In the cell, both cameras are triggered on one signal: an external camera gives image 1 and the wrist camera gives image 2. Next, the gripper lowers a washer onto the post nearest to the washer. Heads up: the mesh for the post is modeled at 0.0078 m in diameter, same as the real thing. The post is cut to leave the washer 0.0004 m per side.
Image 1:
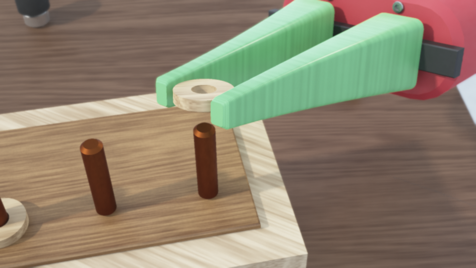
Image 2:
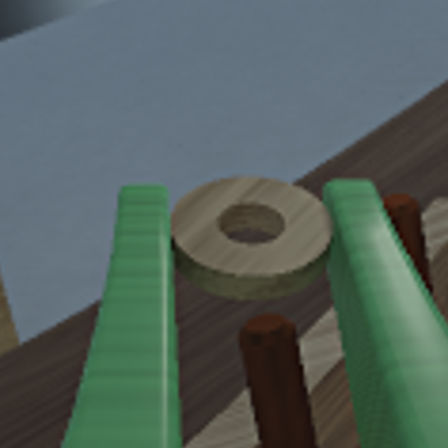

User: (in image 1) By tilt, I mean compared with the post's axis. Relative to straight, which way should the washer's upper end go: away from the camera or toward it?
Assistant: Its upper end should go toward the camera.
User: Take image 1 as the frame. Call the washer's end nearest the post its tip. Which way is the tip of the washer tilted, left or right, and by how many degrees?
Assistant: Left, 2.6 degrees
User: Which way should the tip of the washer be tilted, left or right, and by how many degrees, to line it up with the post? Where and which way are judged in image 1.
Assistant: Right, 2.6 degrees
